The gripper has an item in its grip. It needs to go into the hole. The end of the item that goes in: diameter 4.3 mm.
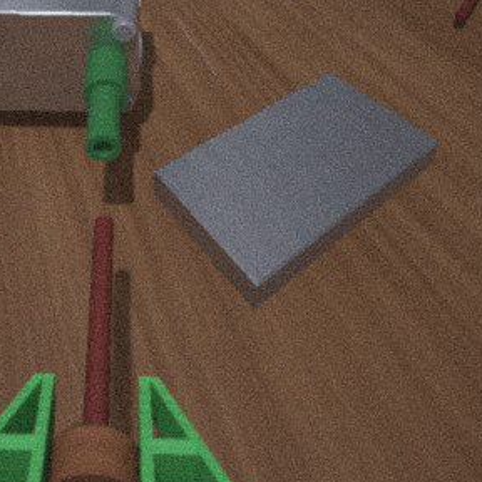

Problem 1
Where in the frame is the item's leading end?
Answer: (104, 219)
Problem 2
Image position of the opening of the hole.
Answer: (102, 148)
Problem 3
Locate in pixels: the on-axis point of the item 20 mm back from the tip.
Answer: (100, 315)
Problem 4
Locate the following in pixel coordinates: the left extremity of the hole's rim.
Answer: (93, 148)
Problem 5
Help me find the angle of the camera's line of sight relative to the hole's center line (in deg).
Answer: 46
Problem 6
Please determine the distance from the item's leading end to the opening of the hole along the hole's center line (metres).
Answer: 0.0201
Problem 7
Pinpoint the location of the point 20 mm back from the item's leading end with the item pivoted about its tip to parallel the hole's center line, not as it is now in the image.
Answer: (100, 315)
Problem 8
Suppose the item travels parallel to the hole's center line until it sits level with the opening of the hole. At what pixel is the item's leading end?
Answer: (107, 148)
